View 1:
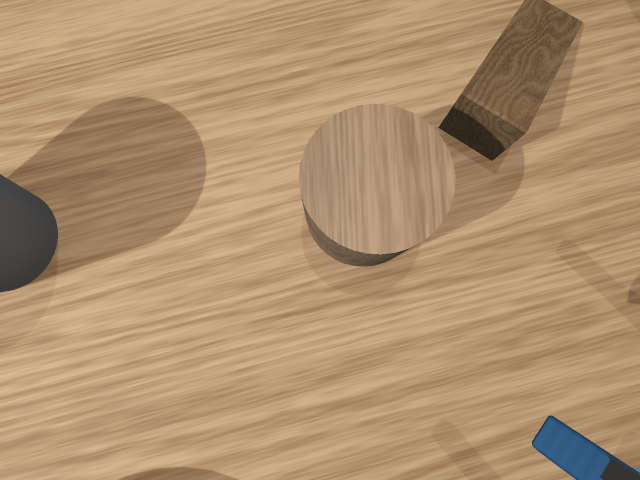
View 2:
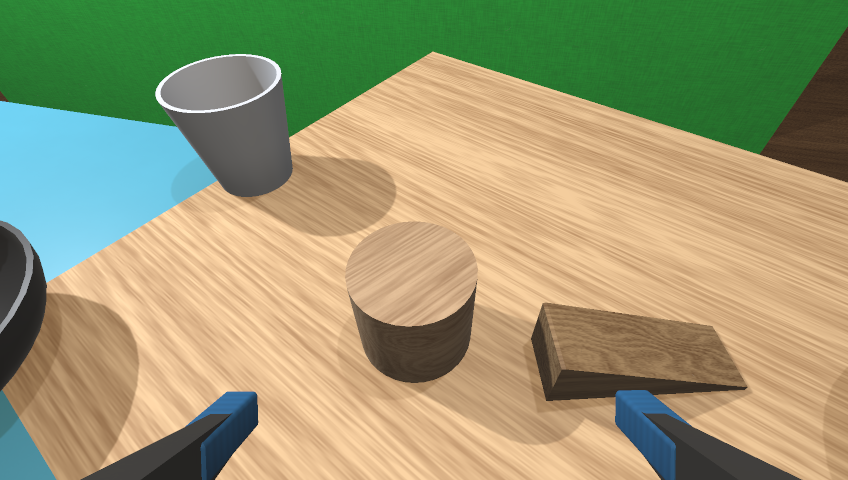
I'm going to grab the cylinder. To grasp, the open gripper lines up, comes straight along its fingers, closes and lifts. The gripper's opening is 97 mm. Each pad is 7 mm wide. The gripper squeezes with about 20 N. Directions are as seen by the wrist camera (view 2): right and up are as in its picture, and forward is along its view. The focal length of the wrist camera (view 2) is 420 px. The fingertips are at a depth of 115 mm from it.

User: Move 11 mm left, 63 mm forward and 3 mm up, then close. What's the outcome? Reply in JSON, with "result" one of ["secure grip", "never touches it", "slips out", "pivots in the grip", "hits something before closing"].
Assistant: {"result": "never touches it"}

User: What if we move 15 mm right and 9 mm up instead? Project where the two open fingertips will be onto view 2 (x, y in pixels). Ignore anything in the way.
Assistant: (313, 374) and (670, 373)

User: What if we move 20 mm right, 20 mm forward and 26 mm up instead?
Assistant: (343, 303) and (646, 301)

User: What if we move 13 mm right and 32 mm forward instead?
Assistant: (331, 371) and (609, 370)

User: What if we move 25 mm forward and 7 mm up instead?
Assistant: (287, 357) and (580, 356)

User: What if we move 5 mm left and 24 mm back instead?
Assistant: (190, 452) and (640, 452)

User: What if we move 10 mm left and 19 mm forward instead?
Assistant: (250, 384) and (554, 383)

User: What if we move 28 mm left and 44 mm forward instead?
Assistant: (231, 362) and (488, 361)
